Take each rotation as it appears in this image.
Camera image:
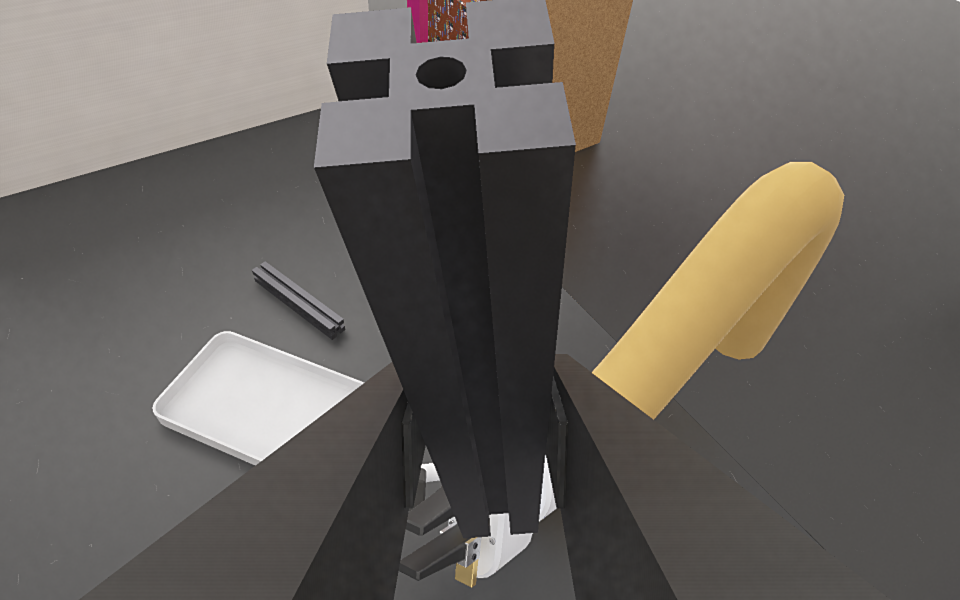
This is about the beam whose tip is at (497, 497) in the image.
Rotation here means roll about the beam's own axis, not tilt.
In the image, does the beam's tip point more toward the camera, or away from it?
away

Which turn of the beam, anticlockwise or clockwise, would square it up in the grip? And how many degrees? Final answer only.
3.8° clockwise

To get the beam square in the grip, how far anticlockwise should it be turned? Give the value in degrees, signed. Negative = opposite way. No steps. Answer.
-3.8
